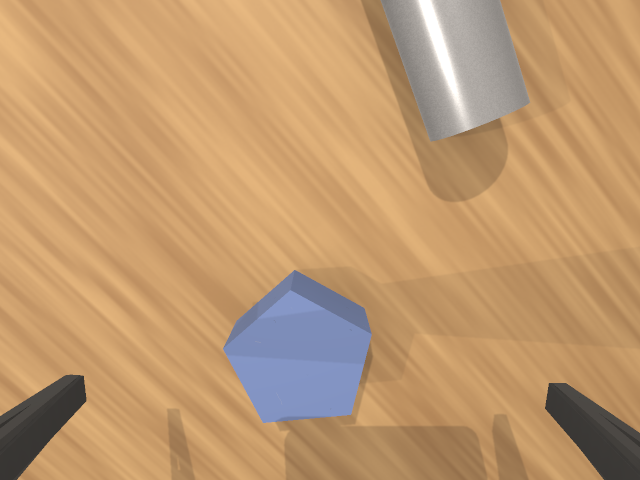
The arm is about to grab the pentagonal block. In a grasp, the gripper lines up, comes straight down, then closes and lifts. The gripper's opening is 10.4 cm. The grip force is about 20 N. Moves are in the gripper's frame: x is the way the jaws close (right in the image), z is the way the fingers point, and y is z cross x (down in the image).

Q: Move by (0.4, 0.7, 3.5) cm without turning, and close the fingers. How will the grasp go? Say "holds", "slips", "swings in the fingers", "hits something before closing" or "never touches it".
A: holds

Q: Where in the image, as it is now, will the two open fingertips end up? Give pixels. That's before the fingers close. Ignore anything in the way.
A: (162, 345) and (495, 350)

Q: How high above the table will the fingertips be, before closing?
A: 0.6 cm

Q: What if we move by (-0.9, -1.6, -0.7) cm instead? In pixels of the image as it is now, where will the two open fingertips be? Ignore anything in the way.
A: (13, 335) and (534, 344)

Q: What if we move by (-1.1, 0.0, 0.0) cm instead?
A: (35, 387) and (496, 394)

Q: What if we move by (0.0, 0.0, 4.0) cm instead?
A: (155, 316) and (479, 322)

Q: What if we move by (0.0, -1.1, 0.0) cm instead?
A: (80, 344) and (553, 352)

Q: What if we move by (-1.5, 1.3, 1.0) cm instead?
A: (54, 411) and (462, 417)

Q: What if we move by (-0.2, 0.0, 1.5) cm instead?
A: (109, 354) and (505, 361)
